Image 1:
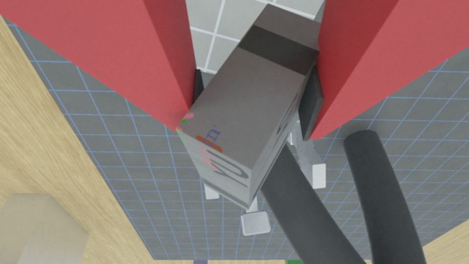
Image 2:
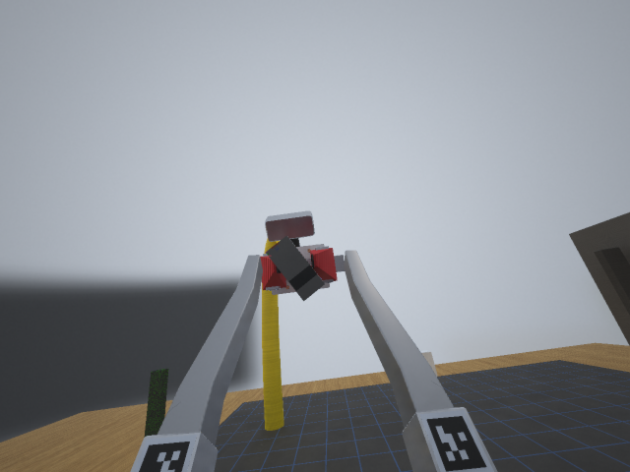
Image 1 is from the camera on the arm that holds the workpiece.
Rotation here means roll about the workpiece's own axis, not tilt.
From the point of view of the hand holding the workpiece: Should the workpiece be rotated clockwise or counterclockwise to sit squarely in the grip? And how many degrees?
Counterclockwise, 31°
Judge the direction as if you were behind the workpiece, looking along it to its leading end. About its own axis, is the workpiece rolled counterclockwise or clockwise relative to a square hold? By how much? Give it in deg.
Clockwise, 31°
